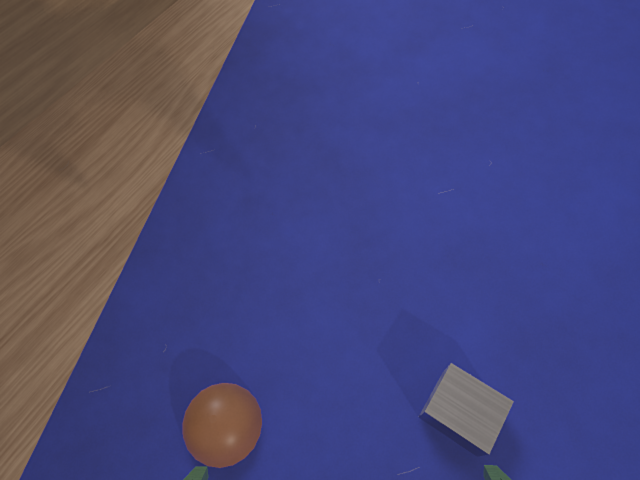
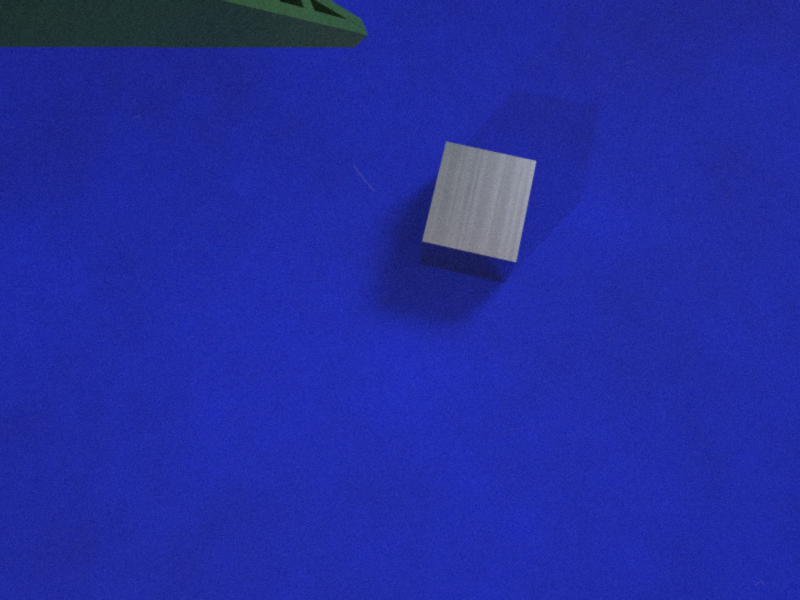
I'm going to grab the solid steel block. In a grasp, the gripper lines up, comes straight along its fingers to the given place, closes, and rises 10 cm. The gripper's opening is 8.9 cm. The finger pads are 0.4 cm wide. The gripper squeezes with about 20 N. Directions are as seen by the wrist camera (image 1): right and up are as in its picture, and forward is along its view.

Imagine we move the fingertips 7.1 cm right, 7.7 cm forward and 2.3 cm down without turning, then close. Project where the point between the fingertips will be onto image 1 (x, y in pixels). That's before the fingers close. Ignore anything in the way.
(479, 437)

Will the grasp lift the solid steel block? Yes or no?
No

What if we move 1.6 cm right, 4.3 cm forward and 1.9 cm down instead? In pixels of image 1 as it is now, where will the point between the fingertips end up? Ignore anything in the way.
(376, 463)
